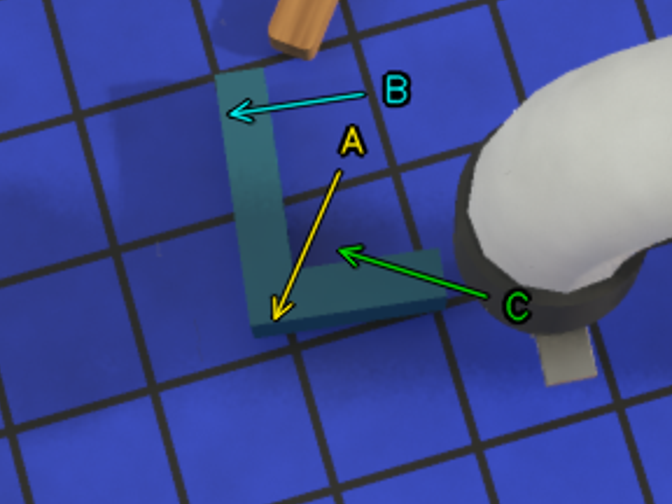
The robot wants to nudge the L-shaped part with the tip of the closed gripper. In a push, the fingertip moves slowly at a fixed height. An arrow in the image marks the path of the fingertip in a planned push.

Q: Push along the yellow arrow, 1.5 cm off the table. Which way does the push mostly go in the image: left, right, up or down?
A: down

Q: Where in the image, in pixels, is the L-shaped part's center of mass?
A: (298, 234)

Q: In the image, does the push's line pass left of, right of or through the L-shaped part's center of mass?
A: Right of it

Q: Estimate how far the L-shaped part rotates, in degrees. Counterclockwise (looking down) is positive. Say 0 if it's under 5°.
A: -7
